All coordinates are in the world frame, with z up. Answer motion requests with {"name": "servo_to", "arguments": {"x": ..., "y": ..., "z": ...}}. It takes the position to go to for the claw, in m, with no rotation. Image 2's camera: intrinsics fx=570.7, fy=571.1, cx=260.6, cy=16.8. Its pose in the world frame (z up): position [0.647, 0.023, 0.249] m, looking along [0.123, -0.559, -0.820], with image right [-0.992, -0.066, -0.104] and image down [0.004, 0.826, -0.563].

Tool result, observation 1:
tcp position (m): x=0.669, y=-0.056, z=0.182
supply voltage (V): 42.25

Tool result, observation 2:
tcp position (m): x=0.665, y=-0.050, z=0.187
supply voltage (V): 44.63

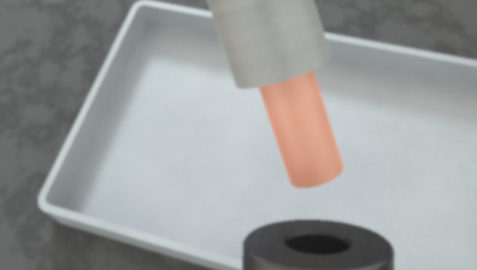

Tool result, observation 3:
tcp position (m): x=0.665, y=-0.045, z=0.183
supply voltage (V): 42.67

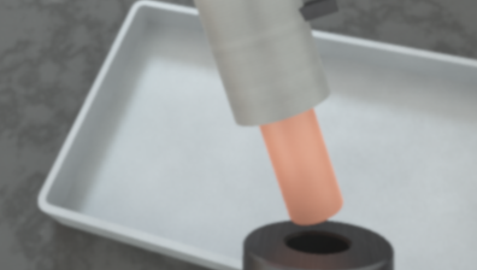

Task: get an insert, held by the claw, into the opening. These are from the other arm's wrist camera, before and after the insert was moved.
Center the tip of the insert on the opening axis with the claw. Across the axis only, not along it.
{"name": "servo_to", "arguments": {"x": 0.665, "y": -0.042, "z": 0.188}}
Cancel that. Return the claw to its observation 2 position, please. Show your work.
Now at x=0.665, y=-0.045, z=0.183
Move by x=0.000, y=-0.005, z=0.004
x: 0.665 + 0.000 = 0.665
y: -0.045 - 0.005 = -0.050
z: 0.183 + 0.004 = 0.187
Answer: {"name": "servo_to", "arguments": {"x": 0.665, "y": -0.050, "z": 0.187}}
